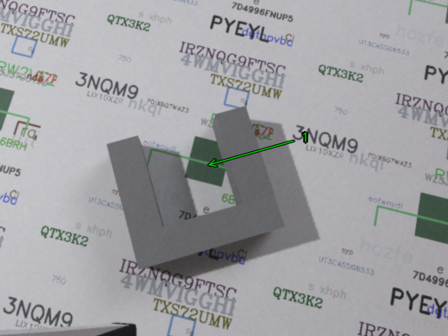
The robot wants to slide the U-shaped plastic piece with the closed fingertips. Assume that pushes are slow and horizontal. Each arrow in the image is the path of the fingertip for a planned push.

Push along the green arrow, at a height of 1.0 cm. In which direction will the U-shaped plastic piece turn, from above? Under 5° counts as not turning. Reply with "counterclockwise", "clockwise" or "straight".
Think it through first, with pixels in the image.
The push goes from (293, 140) to (209, 164).
In the image, it goes mostly left.
The center of mass is at (196, 197).
The push's line passes above the center of mass.
Pushing left, above the center of mass, turns it counterclockwise.
Answer: counterclockwise
